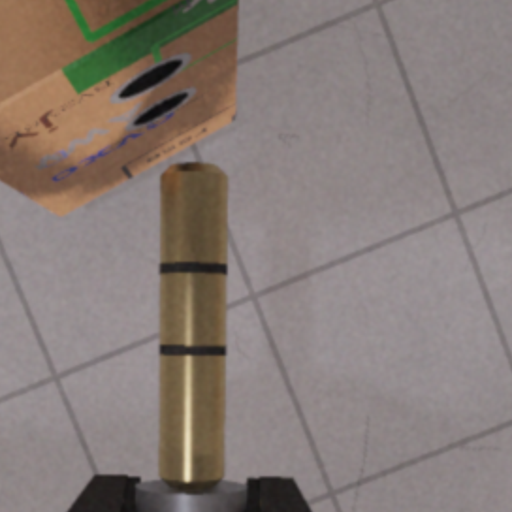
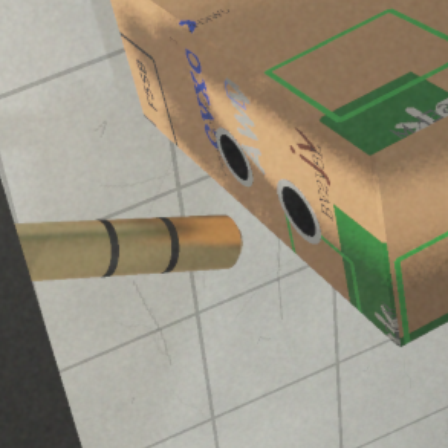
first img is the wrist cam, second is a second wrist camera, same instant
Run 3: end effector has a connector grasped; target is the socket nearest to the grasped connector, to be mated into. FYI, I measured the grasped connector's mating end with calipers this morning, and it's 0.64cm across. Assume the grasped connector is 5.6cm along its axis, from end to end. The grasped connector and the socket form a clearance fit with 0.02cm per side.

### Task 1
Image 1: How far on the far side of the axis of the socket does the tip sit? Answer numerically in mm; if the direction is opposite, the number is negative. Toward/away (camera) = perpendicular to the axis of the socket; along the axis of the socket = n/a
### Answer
1
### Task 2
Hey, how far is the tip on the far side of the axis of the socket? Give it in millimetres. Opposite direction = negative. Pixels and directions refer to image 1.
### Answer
1
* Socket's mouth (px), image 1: (150, 78)
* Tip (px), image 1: (194, 165)
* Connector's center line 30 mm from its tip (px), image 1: (191, 486)
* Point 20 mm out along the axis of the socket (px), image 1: (253, 273)
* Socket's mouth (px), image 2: (298, 211)
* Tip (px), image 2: (231, 241)
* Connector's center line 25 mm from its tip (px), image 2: (34, 251)
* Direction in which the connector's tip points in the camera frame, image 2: [0.94, -0.02, 0.35]
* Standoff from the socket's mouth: 9 mm
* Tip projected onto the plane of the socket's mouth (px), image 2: (295, 208)
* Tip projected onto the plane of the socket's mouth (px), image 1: (149, 80)
